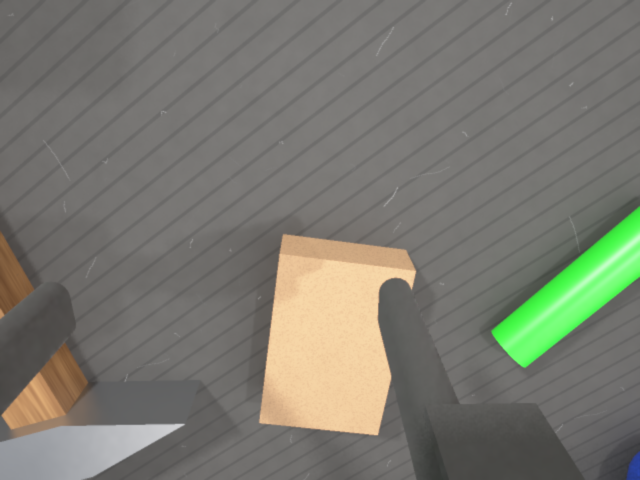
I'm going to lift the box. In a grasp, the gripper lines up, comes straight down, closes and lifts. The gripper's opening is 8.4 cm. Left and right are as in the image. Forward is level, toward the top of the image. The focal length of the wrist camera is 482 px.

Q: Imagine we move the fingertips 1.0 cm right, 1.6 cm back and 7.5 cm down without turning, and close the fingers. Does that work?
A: No.

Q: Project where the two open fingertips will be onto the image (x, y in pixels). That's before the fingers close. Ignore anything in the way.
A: [183, 255] and [376, 253]
